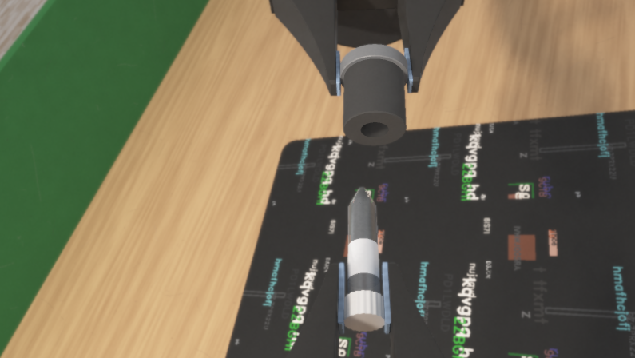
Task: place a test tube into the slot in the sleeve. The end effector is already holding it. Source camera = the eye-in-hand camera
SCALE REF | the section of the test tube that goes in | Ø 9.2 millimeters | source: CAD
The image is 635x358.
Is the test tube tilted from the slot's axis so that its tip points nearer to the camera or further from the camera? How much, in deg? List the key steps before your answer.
If it were straight, the test tube would be seen about 65° from end-on
It's seen about 48° from end-on
Its back end leans 65 - 48 = 17° nearer to the camera, so its tip points further from the camera
Answer: Further, 17°
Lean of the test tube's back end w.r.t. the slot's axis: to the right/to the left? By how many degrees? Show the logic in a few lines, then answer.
Tip at (362, 189)
30 mm back along its center line: (363, 264)
If it were straight, that would be at (362, 275)
The difference has a component of 1.6 px to the right
At about 3.26 px/mm, that's 1.6 / 3.26 = 0.5 mm
Its back end leans asin(0.5 / 30) = 1° that way, so its tip points to the left
Answer: Right, 1°
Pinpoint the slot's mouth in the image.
(374, 130)
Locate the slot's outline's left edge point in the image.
(360, 130)
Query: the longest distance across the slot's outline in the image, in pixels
28 px
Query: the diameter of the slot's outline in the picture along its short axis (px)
15 px
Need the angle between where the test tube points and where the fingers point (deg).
0°
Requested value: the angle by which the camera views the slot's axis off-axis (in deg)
58°
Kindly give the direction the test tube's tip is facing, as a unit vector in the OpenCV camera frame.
[0.00, -0.77, 0.64]
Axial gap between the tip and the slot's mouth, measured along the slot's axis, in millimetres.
23.0 mm
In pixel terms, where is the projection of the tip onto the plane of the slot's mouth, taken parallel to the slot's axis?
(362, 131)
